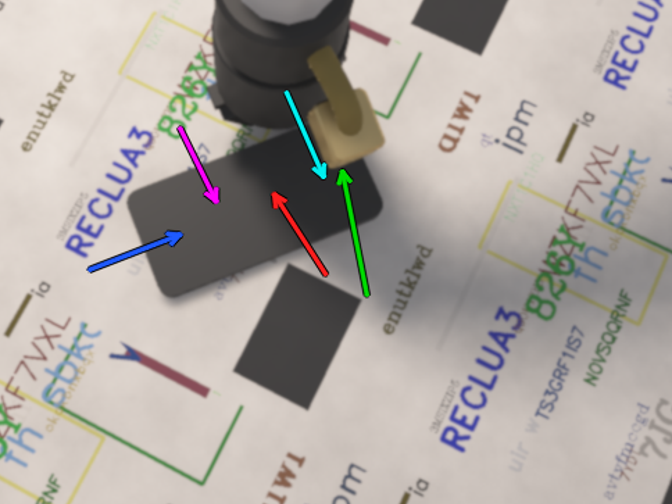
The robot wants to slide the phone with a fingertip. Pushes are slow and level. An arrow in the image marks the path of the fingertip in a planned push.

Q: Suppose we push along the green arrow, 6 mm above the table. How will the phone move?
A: It slides, and turns counterclockwise by about 25° (seen from above).

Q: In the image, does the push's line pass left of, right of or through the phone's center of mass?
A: Right of it

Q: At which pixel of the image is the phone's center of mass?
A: [254, 204]

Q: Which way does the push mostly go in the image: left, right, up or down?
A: up

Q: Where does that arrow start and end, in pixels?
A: From [367, 294] to [342, 171]
